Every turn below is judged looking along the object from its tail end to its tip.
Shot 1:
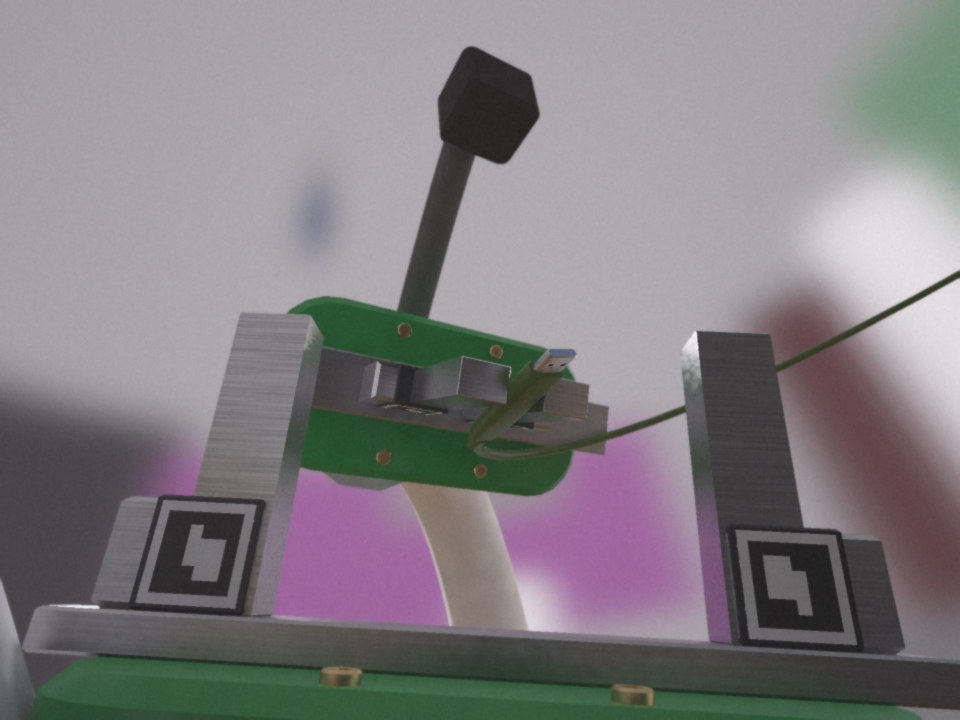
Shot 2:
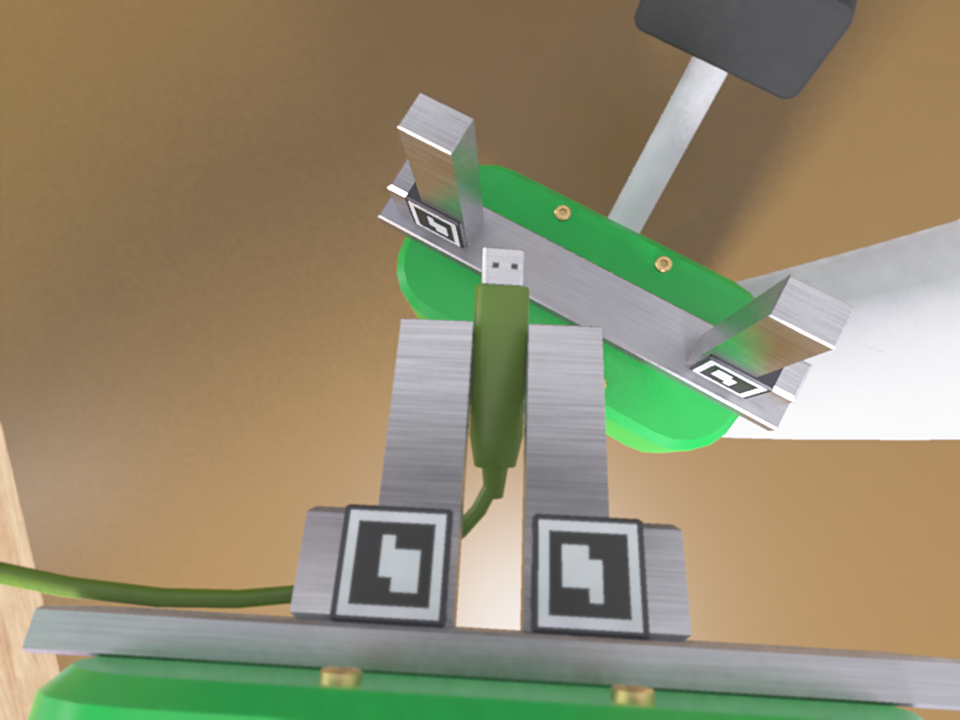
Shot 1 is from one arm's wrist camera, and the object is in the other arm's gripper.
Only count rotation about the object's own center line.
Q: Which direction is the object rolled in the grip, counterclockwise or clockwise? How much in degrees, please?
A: clockwise, 15°

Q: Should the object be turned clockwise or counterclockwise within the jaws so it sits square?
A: counterclockwise
